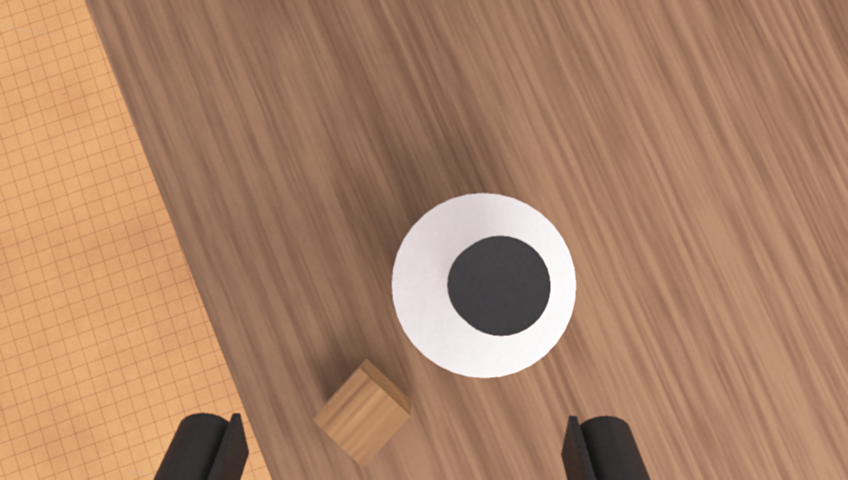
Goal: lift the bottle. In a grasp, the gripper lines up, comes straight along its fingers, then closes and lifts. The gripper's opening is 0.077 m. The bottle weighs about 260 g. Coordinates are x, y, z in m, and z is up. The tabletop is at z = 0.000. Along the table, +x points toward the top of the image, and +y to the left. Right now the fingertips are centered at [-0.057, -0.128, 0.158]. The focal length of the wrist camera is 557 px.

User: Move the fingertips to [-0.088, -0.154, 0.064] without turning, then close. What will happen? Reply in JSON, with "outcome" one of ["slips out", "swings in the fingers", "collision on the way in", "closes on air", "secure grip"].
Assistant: {"outcome": "closes on air"}

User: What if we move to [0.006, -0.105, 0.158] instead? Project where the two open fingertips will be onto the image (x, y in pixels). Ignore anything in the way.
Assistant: [157, 172] and [466, 175]

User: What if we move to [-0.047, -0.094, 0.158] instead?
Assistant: [103, 389] and [421, 391]

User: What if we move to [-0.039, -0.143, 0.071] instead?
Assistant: [353, 326] and [546, 328]

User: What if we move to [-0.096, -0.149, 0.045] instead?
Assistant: [372, 452] and [547, 453]
